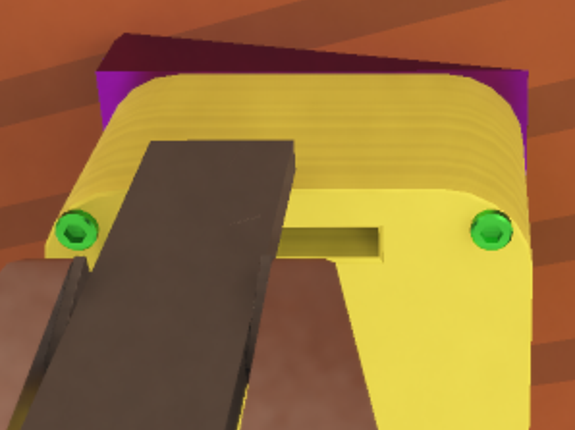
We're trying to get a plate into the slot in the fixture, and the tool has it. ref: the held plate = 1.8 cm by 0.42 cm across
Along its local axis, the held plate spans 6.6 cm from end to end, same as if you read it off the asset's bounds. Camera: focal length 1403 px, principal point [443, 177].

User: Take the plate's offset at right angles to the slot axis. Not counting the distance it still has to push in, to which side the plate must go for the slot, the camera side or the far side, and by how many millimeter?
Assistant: To the far side, 11 mm.
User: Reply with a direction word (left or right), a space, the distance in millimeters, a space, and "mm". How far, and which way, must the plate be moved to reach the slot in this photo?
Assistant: right 14 mm
